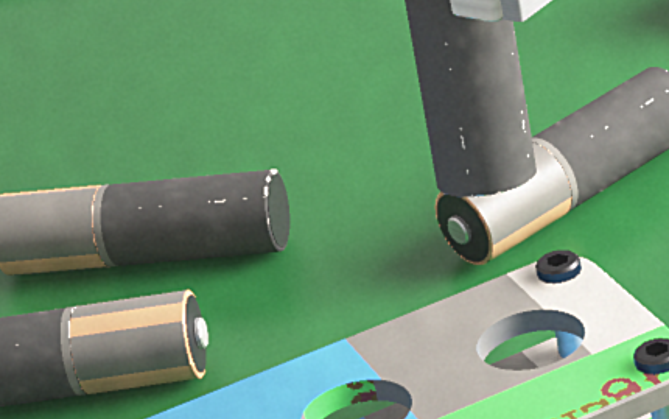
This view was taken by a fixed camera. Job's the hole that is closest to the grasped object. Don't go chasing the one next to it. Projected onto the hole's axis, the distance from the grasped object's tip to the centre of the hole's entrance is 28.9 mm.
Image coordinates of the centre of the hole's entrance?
[531, 339]
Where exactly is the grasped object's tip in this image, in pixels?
[487, 180]
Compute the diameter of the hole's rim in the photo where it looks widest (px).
110 px
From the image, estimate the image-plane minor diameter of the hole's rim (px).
58 px
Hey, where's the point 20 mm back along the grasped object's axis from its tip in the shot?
[464, 46]
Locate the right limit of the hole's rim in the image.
[585, 328]
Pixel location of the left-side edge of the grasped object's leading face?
[437, 189]
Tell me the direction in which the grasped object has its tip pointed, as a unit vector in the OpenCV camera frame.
[0.13, 0.93, 0.34]
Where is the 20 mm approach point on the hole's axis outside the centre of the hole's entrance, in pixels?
[507, 223]
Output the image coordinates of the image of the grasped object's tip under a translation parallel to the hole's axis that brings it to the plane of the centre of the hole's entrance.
[521, 350]
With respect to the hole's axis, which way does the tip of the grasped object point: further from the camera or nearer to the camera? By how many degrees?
Nearer, 10°
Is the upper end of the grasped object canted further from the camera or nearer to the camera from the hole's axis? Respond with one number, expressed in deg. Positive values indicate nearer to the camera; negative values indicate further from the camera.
-10
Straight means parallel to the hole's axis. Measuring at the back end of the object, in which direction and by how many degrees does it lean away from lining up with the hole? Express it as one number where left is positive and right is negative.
-2°
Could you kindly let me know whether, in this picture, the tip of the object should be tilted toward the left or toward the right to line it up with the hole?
The tip should be tilted toward the right.
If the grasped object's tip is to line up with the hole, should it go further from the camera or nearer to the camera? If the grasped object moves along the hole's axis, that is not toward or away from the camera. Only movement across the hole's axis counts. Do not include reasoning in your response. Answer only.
Further
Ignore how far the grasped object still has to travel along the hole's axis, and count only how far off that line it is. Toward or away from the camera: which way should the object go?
Away from the camera
